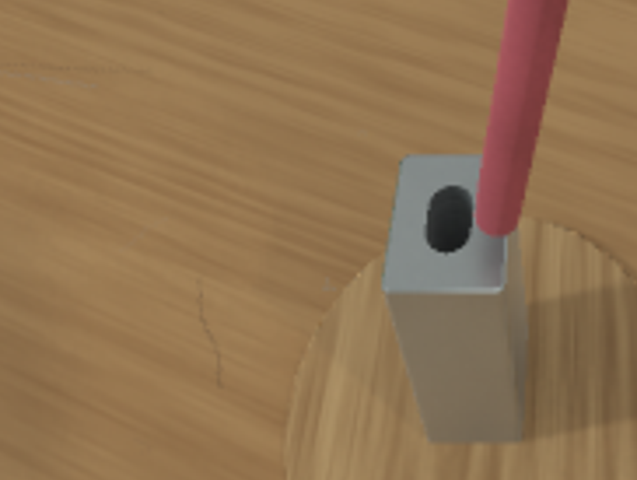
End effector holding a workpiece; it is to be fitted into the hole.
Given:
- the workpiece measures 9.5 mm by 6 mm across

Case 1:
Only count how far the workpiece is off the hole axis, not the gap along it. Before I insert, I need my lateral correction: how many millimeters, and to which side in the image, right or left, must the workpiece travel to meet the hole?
6.8 mm, left
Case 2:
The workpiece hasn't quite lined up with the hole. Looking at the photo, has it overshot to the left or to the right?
It has overshot to the right.
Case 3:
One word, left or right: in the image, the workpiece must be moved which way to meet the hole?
left
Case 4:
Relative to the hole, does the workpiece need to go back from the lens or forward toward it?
Back from the lens, 2.5 mm.
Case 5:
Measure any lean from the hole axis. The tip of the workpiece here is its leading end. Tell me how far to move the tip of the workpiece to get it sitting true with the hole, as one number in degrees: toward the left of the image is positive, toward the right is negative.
-9°
